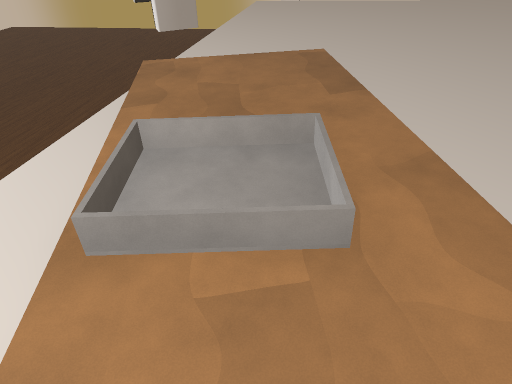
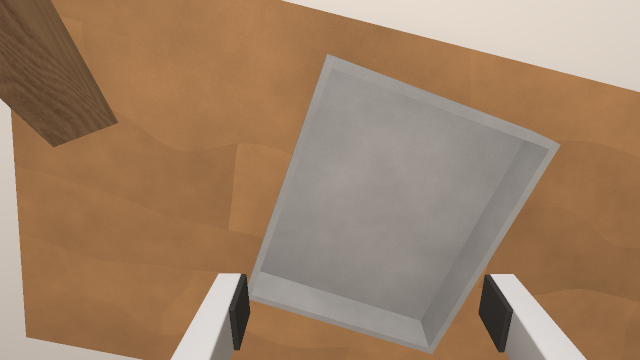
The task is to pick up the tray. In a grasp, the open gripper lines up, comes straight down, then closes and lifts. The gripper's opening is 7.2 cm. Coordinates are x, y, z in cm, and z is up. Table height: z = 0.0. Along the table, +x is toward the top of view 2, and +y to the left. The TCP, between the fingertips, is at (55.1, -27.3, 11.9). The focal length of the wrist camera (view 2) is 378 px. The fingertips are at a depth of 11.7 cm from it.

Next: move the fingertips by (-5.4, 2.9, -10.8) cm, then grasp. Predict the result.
It's held firmly, and lifts cleanly.

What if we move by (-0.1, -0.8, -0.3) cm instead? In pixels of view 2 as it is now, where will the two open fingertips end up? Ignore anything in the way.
(276, 289) and (504, 290)

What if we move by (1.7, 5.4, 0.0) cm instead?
(65, 243) and (304, 243)
